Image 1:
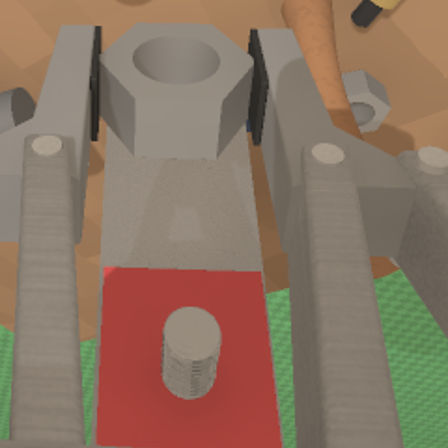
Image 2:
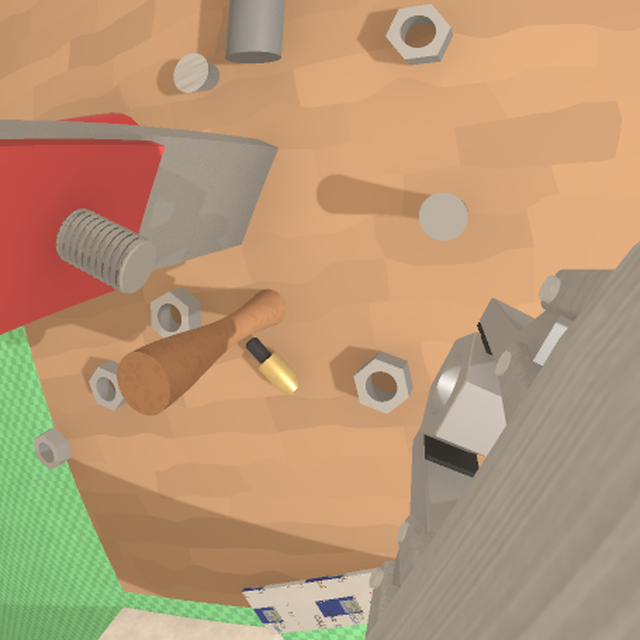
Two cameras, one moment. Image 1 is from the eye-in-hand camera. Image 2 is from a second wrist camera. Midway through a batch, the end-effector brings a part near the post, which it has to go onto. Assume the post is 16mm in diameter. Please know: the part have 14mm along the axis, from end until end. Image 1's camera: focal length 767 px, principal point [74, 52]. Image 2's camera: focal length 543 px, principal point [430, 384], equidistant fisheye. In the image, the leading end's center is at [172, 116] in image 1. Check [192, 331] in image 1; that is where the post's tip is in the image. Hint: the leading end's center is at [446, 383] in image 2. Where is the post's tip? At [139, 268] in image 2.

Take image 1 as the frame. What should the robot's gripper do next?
Swing the part's rear end 10.3° to the near side, pivoting on its leading end. Shift the part 8.1 mm right and 1.6 mm to the near side. Then push it straight on.
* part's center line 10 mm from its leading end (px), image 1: [175, 74]
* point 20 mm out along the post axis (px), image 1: [196, 294]
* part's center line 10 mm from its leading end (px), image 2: [482, 399]
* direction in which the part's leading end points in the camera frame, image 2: [-0.90, -0.39, -0.22]
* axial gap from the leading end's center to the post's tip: 85.1 mm
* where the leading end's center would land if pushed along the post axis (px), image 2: [152, 239]
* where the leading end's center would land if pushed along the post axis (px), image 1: [162, 322]

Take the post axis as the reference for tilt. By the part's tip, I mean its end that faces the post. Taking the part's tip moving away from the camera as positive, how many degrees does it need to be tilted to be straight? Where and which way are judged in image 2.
9.8°

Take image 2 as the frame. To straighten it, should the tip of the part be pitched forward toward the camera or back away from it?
The tip should be pitched back away from the camera.
